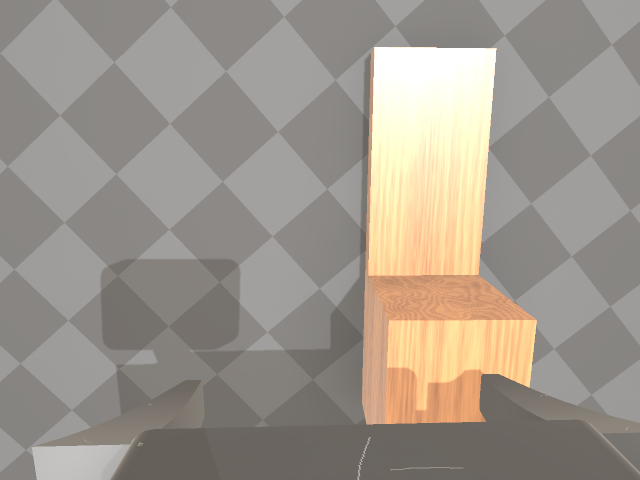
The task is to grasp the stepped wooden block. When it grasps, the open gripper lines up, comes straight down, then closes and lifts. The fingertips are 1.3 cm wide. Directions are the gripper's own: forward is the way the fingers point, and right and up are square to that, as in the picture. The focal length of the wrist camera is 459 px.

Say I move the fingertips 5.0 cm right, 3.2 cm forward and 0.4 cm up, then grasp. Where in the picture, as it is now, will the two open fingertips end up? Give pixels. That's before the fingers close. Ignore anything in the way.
(350, 341) and (577, 336)

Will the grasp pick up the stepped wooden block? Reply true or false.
true
